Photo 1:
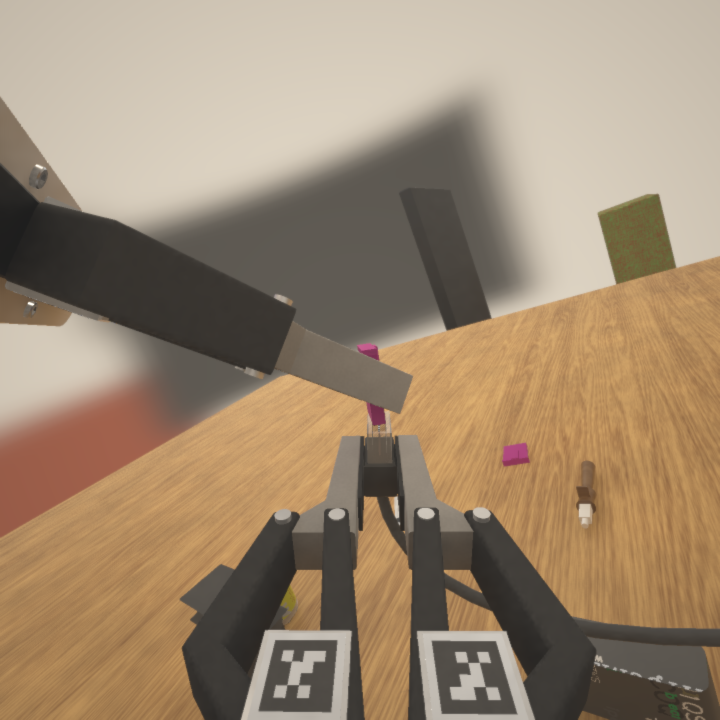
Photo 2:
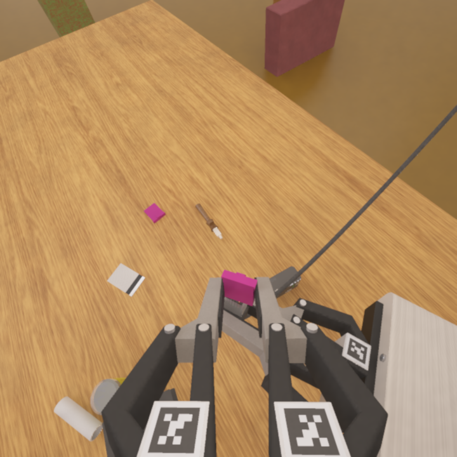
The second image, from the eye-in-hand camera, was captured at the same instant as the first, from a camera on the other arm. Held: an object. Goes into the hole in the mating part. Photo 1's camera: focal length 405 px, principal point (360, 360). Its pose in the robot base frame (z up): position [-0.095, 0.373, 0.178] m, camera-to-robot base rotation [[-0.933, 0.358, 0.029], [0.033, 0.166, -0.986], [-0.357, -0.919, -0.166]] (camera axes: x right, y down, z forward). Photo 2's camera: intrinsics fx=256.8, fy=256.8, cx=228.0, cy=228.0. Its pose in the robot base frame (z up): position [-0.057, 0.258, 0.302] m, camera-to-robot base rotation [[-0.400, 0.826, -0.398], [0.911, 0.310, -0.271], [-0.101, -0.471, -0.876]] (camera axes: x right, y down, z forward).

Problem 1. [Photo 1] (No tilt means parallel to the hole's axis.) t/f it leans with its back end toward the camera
false

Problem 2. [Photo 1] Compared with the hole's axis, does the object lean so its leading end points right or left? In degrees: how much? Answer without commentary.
7° right

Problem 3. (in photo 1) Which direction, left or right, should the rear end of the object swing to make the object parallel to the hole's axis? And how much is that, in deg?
7° right

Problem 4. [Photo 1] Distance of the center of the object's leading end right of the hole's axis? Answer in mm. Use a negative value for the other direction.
-0.9

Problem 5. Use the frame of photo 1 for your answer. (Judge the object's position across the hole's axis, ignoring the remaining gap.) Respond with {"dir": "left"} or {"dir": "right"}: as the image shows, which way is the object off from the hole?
{"dir": "left"}

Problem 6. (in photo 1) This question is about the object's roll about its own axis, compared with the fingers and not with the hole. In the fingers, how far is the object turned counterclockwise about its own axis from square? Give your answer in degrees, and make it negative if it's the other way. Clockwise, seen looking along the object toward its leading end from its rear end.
-21

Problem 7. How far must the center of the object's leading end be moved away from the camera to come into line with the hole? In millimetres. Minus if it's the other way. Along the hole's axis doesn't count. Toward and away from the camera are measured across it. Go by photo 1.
6.9
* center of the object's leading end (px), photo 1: (376, 417)
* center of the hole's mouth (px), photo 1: (378, 421)
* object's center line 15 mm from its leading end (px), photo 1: (370, 377)
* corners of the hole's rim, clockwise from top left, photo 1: (372, 412), (385, 412), (386, 431), (371, 431)
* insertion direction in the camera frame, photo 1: [0.03, 0.98, 0.21]
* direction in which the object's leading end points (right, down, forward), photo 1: [0.14, 0.98, 0.13]
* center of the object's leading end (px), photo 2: (239, 298)
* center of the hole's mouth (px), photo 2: (230, 295)
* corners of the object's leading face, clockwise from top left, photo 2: (227, 290), (254, 300), (252, 306), (224, 296)
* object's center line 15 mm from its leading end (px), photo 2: (239, 287)
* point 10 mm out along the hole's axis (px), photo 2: (231, 287)
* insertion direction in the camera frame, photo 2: [-0.07, 0.70, 0.71]
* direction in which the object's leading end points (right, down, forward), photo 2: [0.04, 0.65, 0.76]
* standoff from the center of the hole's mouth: 4.1 mm
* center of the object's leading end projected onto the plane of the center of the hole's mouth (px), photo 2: (238, 301)
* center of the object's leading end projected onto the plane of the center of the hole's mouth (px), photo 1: (376, 428)
